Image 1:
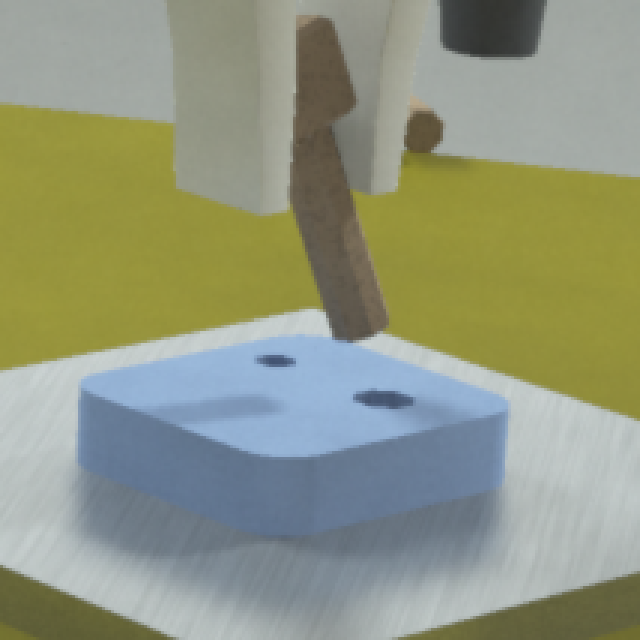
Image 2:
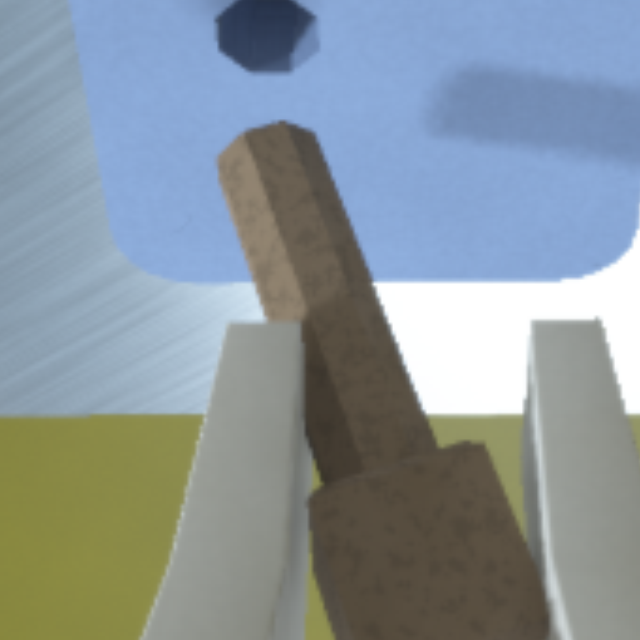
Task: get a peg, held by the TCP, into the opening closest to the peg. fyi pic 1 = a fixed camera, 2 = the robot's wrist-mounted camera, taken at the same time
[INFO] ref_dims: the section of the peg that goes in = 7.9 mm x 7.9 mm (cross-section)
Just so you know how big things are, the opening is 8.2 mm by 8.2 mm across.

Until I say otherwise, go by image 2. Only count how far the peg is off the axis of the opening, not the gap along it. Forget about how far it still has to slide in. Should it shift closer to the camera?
Yes
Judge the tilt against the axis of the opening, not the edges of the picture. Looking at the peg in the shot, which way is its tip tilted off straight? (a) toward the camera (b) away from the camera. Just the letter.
a
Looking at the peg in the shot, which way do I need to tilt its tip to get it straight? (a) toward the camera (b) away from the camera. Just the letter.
b
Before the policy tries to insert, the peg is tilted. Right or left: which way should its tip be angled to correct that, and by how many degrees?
Right, 20 degrees
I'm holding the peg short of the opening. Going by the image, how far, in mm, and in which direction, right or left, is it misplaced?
0.6 mm, right
